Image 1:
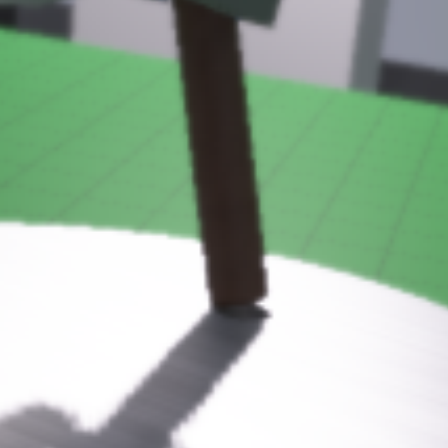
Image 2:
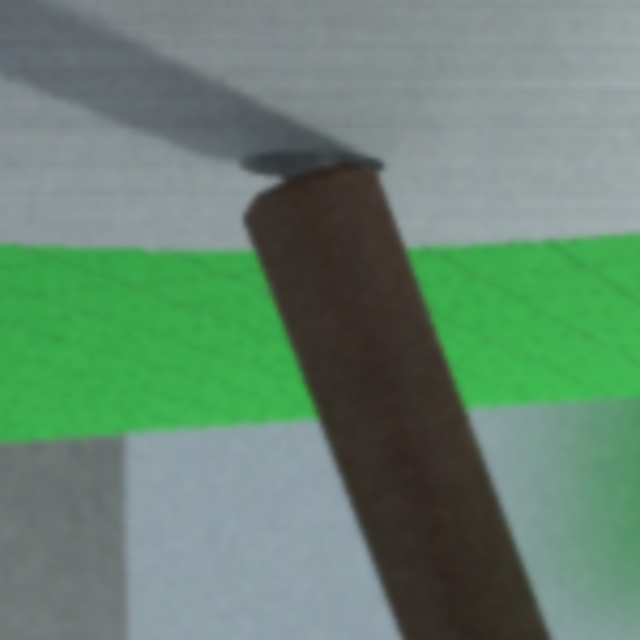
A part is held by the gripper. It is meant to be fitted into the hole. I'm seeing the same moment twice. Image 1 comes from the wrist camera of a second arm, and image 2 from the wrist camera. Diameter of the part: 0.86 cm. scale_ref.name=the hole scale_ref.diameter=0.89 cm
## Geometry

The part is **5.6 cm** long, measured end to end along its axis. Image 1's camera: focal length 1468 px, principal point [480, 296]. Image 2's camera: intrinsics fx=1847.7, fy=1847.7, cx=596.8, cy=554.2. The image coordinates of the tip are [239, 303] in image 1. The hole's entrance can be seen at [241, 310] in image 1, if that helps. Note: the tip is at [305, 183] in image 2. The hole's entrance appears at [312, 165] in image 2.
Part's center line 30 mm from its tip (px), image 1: [213, 85]
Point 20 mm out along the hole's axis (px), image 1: [263, 170]
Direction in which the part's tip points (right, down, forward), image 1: [0.10, 0.99, 0.10]
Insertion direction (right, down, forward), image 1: [-0.20, 0.95, 0.26]
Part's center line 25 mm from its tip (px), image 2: [452, 573]
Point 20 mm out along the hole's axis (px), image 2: [318, 495]
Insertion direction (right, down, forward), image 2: [-0.02, -1.00, -0.01]
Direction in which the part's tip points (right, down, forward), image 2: [-0.35, -0.94, -0.07]
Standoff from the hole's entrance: 1.3 mm
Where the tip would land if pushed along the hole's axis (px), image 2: [304, 161]
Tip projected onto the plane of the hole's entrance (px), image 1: [238, 312]
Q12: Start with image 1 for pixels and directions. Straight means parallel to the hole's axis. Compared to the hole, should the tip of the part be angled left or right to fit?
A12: Left.
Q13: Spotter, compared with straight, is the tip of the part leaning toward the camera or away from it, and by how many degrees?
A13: Toward the camera, 12°
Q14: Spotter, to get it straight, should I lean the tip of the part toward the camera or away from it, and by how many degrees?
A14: Away from the camera, 12°
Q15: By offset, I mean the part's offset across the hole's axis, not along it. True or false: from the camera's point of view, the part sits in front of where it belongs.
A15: True
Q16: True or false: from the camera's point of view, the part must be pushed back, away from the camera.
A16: True
